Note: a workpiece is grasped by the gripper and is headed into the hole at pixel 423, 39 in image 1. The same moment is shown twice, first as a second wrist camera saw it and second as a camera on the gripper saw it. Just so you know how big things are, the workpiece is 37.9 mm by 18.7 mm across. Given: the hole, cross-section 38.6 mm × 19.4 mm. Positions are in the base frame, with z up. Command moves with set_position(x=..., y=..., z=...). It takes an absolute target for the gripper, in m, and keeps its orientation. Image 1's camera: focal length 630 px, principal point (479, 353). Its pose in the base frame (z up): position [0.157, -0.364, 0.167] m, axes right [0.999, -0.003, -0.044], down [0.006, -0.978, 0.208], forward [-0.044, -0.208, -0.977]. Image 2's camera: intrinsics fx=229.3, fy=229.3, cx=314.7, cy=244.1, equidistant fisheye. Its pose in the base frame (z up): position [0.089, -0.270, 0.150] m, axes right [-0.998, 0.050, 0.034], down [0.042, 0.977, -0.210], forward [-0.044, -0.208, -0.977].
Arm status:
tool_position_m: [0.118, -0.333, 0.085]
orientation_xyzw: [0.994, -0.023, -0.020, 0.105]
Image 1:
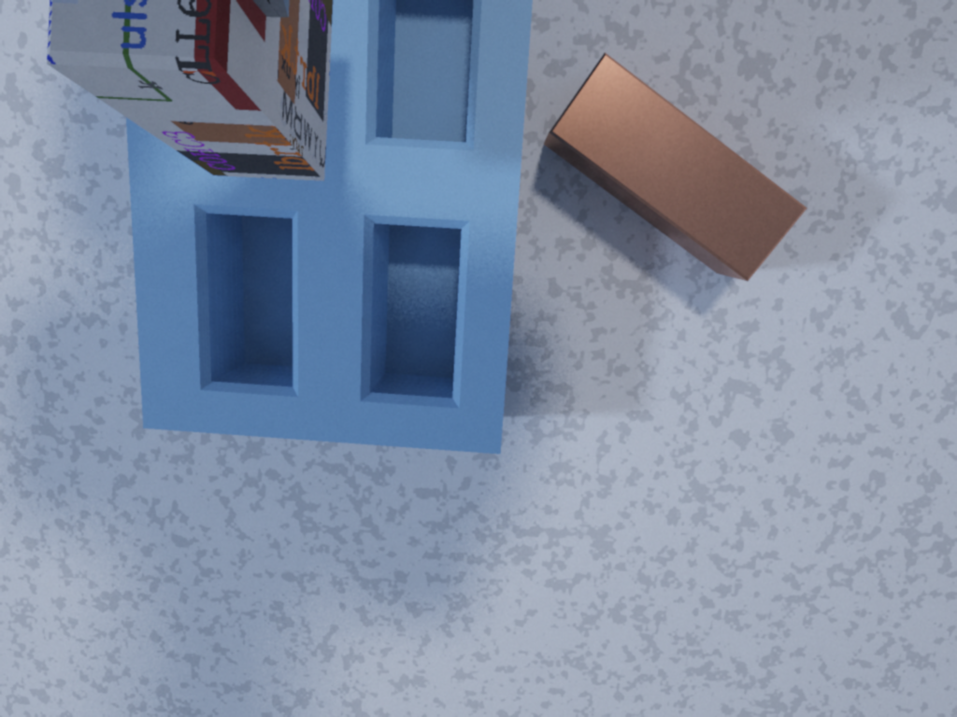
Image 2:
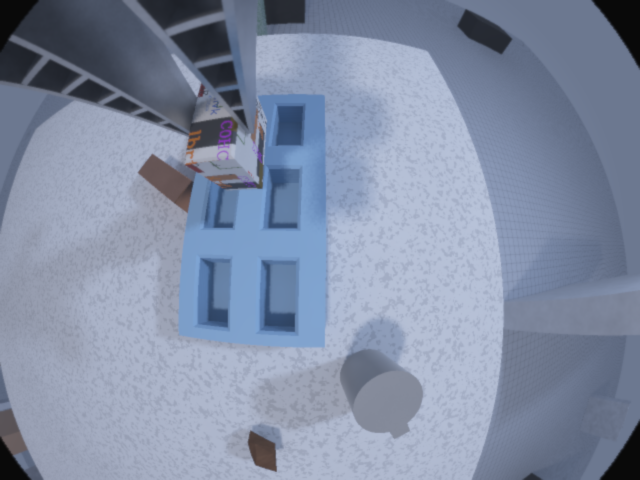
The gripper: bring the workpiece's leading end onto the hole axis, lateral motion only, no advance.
set_position(x=0.140, y=-0.322, z=0.085)
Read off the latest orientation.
[0.994, -0.023, -0.020, 0.105]
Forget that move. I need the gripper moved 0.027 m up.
set_position(x=0.118, y=-0.333, z=0.112)
